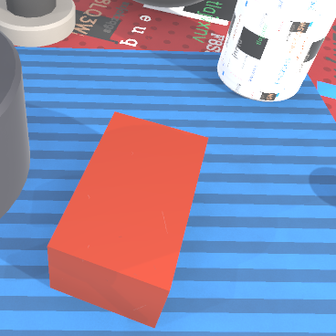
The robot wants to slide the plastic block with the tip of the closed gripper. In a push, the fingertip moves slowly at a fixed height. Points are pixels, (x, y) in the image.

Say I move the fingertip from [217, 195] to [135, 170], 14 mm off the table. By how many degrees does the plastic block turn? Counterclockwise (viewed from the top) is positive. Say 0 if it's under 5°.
35
